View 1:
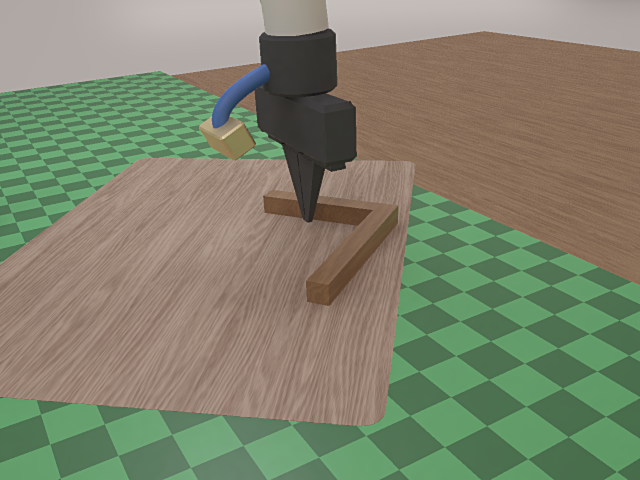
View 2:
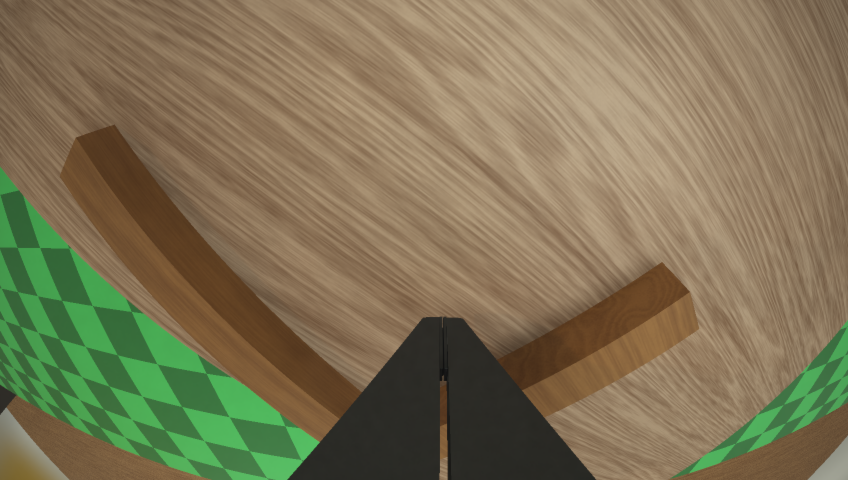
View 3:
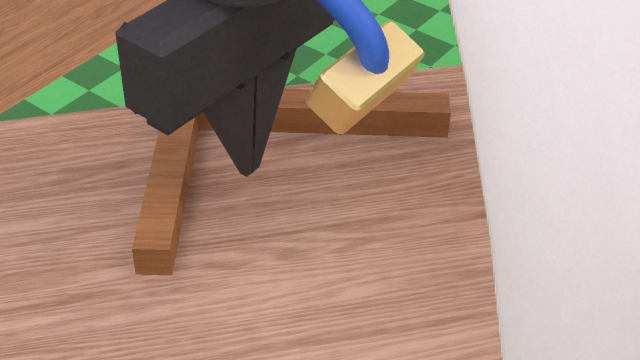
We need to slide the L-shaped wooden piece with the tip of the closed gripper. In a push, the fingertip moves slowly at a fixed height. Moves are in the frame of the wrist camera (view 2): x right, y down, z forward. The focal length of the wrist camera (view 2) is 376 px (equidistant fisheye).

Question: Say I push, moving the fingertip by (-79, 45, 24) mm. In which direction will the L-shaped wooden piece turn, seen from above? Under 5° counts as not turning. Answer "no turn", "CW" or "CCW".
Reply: no turn

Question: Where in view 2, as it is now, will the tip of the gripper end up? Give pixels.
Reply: (237, 409)
